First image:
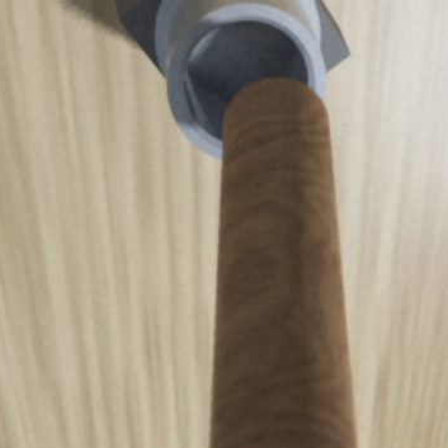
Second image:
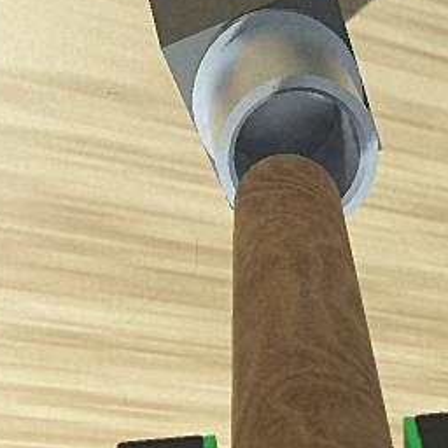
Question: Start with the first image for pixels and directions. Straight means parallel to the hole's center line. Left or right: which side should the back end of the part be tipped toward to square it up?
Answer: Right
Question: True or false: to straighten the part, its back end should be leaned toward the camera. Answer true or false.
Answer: true
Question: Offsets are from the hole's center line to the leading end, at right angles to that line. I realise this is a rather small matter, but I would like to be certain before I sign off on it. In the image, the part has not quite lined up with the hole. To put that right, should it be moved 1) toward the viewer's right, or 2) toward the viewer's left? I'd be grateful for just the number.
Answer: 2
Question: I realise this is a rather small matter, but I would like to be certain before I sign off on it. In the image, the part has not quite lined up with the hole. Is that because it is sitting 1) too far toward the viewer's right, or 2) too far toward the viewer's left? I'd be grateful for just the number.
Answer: 1
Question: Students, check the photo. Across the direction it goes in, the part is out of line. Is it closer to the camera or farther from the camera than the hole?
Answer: Farther
